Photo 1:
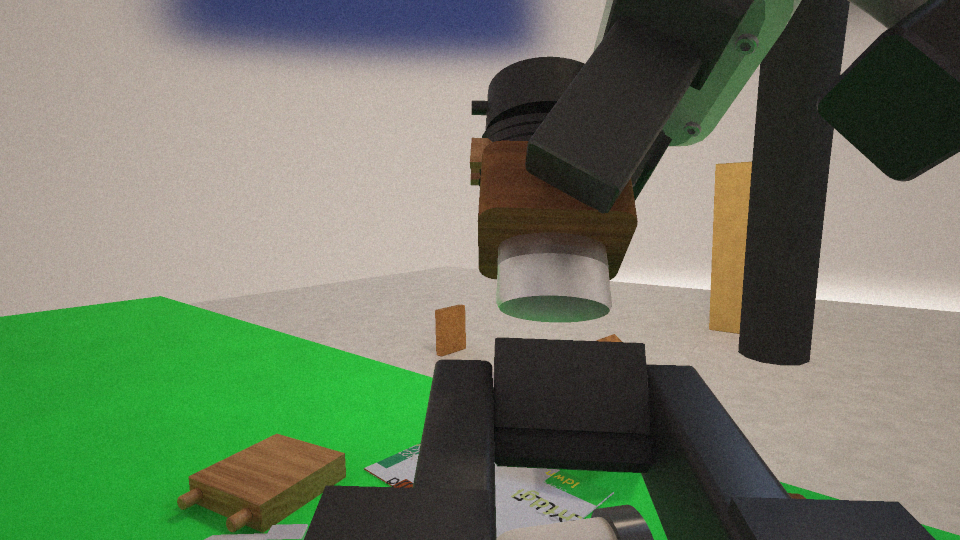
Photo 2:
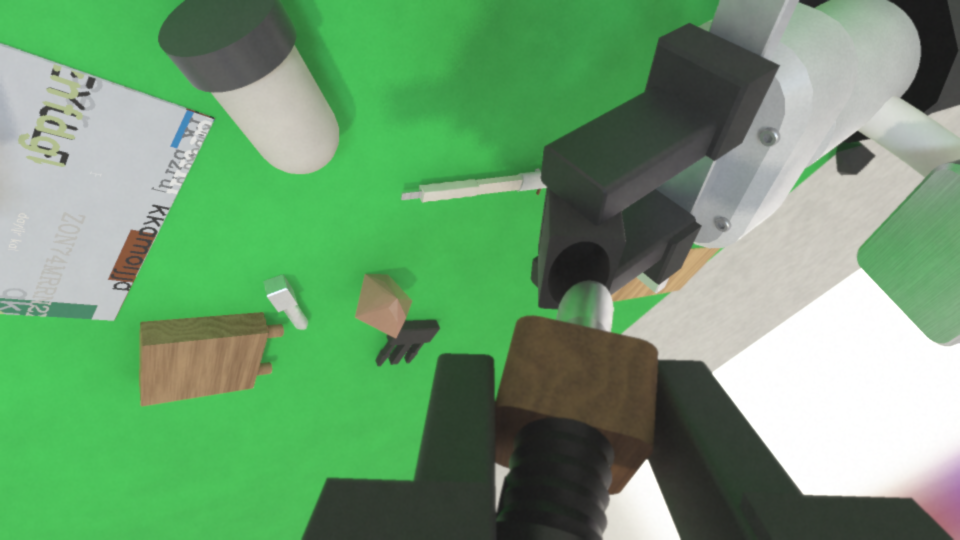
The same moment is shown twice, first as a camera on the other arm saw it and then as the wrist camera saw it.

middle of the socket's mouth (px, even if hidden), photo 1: (564, 350)
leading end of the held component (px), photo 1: (553, 309)
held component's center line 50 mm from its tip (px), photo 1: (548, 147)
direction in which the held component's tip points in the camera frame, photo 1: [-0.05, 0.84, -0.54]
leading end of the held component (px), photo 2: (585, 310)
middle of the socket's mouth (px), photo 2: (578, 277)
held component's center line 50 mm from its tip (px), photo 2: (549, 525)
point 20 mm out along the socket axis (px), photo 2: (582, 346)
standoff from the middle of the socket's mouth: 8.5 mm
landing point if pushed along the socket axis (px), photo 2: (583, 283)
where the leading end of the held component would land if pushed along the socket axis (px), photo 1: (554, 347)
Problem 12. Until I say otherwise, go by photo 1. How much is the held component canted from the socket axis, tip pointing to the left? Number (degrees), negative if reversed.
-1
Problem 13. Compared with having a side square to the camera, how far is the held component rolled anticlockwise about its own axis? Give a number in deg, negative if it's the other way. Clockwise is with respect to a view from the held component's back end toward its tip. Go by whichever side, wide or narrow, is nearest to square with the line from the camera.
7
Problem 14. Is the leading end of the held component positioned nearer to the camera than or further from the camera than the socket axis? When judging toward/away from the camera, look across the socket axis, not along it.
nearer
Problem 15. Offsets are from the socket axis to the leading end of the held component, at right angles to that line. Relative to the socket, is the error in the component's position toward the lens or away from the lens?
Toward the lens
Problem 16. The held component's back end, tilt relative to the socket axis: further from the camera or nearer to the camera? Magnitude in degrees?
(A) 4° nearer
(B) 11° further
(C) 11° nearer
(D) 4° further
B
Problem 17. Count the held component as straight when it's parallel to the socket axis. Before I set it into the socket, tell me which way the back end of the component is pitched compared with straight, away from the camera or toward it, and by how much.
Away from the camera by 11°
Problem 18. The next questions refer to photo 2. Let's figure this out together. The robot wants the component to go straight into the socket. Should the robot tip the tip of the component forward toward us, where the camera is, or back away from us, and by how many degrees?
Forward toward us, 2 degrees.
